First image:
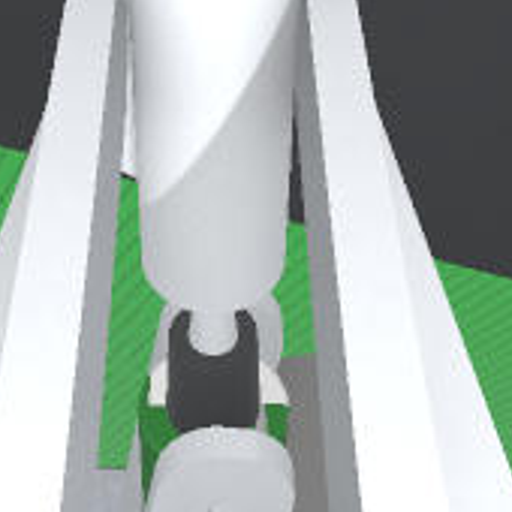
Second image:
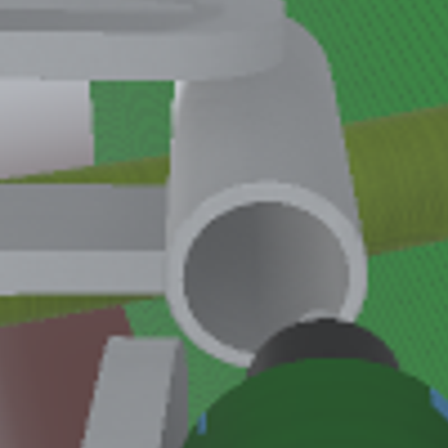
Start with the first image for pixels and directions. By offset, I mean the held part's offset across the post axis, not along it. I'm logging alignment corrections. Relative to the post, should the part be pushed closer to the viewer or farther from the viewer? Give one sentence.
It should be pushed farther from the viewer.
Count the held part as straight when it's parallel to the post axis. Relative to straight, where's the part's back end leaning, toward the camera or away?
It's leaning toward the camera.
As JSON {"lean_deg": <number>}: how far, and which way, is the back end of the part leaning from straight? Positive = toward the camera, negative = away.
{"lean_deg": 2}
